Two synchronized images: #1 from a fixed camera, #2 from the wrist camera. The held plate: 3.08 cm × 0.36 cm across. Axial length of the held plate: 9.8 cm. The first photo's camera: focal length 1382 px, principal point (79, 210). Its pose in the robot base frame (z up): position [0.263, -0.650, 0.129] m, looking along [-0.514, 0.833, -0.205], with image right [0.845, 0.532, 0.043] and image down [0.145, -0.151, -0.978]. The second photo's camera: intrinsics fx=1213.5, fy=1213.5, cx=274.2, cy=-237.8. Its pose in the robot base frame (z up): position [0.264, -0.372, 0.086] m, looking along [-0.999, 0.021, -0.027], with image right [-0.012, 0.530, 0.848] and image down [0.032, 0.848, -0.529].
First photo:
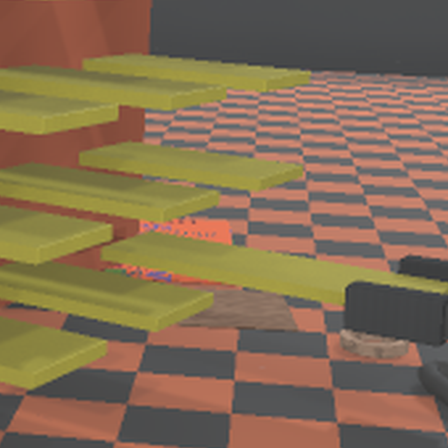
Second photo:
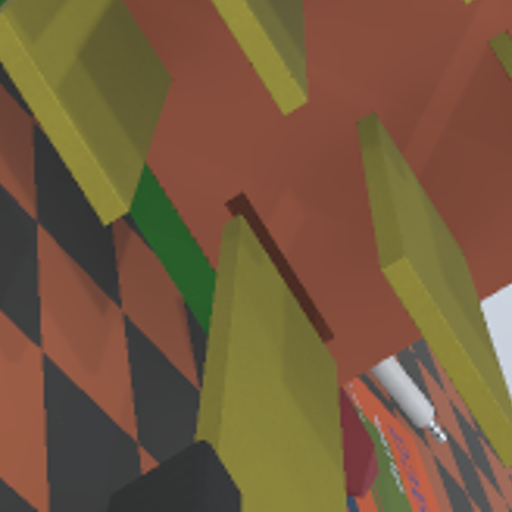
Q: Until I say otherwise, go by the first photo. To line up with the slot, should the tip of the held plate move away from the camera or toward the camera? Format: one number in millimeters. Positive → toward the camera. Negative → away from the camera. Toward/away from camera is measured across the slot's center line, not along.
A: 0

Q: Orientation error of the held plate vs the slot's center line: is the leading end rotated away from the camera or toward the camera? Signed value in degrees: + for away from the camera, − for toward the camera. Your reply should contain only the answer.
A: 0
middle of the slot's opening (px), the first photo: (101, 240)
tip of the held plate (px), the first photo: (126, 244)
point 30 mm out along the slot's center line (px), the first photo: (187, 255)
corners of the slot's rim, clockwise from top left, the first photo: (74, 242), (127, 225), (126, 238), (74, 255)
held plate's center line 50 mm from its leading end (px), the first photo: (275, 271)
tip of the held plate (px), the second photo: (279, 293)
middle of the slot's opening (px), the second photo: (279, 270)
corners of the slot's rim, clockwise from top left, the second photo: (224, 203), (243, 191), (335, 337), (316, 348)
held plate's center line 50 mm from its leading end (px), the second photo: (276, 474)
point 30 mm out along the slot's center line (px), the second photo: (278, 357)
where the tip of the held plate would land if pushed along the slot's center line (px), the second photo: (280, 270)
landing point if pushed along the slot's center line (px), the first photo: (101, 240)
